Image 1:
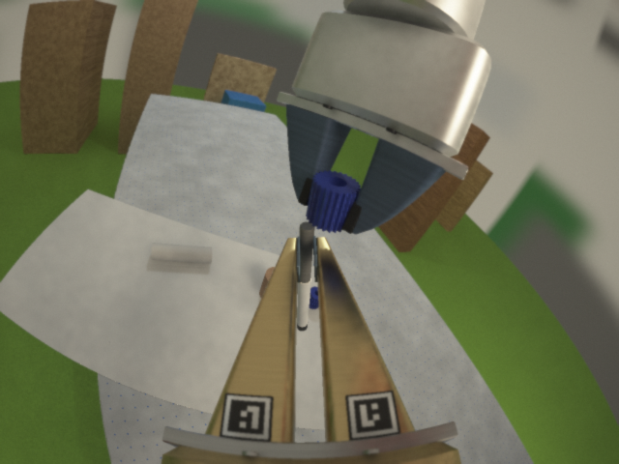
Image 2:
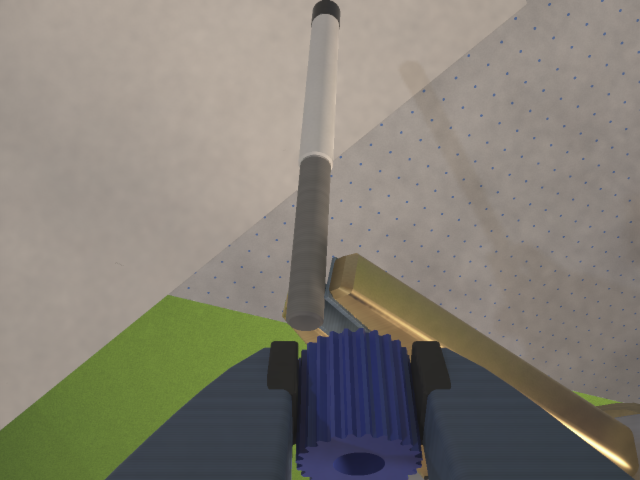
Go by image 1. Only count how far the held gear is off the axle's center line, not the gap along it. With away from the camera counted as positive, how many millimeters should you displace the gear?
4.3 mm
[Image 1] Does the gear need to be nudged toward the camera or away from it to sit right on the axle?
Away from it
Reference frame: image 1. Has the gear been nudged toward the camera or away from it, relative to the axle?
Toward it
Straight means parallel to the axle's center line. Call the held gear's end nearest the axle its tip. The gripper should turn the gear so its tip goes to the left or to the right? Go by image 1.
So the tip goes to the right.
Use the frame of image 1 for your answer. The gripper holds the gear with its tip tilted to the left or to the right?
The tip is tilted to the left.
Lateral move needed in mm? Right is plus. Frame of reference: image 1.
-11.0 mm
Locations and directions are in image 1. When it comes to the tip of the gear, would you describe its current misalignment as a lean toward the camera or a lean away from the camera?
Toward
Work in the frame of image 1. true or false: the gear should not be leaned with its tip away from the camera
false
